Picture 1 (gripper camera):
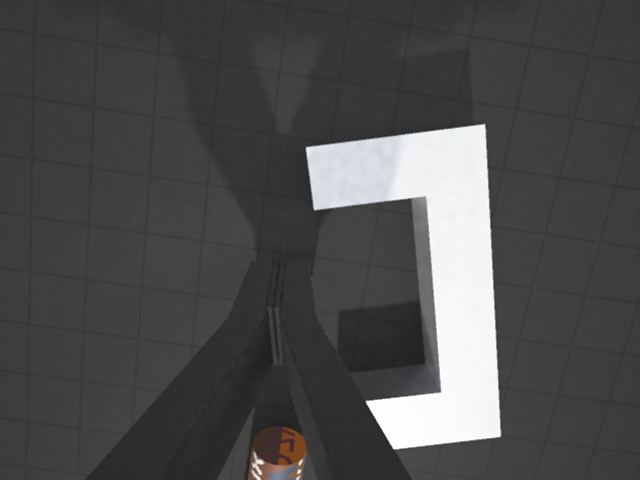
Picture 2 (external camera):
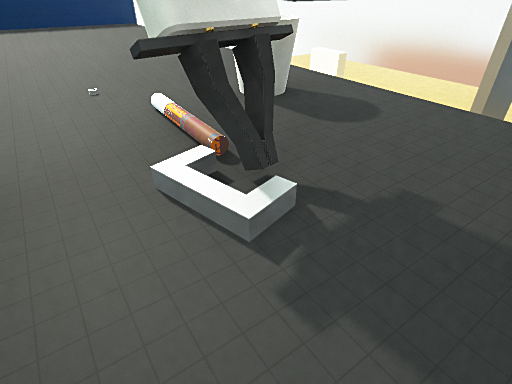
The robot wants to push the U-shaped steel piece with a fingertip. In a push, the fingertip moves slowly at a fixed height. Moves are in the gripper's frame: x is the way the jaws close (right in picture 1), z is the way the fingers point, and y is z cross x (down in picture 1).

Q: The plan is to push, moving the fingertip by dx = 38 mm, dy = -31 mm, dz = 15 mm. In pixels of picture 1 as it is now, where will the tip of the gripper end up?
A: [426, 159]

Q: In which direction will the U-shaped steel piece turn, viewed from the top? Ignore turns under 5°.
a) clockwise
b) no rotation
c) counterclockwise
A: a

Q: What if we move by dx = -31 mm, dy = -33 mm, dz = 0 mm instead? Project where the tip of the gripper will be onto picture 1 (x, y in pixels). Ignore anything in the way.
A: [131, 177]

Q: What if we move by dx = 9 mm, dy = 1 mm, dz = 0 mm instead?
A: [314, 292]
